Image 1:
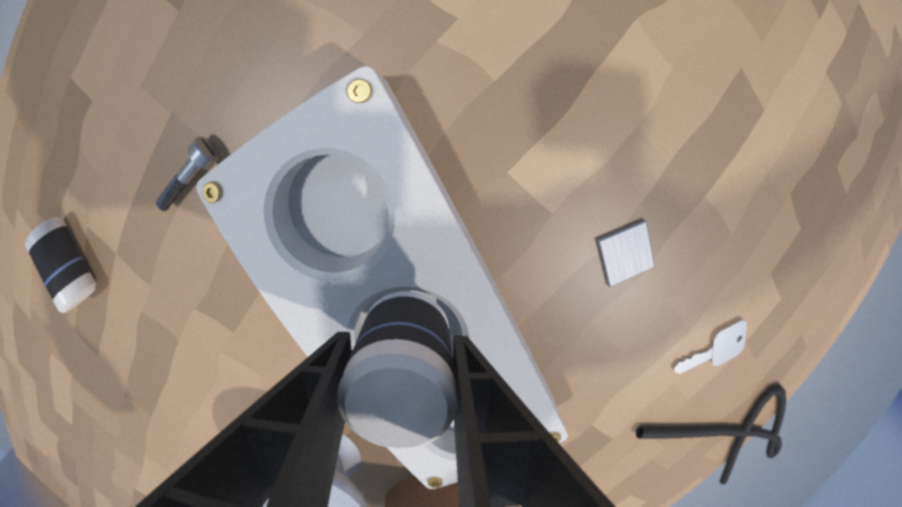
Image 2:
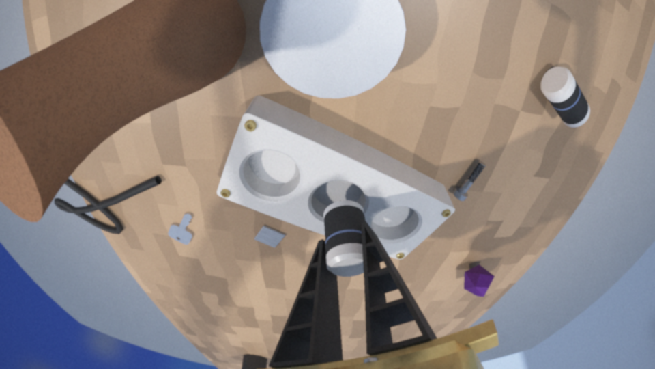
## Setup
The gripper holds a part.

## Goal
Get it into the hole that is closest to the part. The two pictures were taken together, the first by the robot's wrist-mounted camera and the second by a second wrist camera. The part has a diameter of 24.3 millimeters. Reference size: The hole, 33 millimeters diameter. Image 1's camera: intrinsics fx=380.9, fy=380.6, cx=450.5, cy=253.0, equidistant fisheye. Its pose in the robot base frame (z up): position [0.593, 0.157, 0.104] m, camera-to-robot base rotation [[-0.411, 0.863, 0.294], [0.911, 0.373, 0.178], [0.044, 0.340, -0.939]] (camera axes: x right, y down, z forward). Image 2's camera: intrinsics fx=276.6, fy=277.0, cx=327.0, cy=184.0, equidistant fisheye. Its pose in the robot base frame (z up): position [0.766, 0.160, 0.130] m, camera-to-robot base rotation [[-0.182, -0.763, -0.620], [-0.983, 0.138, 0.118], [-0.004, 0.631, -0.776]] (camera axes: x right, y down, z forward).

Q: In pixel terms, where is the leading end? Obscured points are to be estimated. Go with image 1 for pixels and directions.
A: (406, 328)
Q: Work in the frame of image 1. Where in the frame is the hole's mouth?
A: (407, 342)
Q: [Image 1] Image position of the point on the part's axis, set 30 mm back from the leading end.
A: (398, 386)
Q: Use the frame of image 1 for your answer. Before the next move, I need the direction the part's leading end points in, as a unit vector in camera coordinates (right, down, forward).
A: [-0.05, -0.24, 0.97]
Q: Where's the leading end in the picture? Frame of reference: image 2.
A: (343, 211)
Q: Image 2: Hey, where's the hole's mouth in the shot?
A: (338, 204)
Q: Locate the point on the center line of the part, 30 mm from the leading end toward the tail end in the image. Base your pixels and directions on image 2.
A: (348, 253)
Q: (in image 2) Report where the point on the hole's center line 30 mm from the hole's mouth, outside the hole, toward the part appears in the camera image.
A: (340, 243)
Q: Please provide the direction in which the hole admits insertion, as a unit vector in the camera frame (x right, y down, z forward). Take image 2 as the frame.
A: [0.00, -0.63, 0.78]
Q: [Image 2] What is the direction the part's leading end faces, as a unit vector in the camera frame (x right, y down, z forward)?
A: [-0.05, -0.70, 0.71]
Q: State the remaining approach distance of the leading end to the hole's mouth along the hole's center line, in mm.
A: 1.3 mm
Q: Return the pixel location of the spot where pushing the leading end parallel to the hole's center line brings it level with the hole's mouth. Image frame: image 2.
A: (343, 209)
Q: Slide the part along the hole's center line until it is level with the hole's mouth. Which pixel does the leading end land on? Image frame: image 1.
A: (407, 326)
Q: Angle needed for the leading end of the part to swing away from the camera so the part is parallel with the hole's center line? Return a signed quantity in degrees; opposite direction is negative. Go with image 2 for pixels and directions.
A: +6
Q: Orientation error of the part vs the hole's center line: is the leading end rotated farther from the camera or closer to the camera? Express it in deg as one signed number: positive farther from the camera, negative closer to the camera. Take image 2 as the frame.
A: -6
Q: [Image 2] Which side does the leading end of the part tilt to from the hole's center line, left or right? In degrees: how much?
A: left, 3°
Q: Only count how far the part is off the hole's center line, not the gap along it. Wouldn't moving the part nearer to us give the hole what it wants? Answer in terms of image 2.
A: Yes
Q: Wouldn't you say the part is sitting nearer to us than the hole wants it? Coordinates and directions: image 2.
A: No
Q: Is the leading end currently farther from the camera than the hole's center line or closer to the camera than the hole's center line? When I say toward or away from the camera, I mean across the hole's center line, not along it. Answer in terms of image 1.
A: closer
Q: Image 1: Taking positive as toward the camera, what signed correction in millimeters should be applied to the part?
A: -5.6 mm
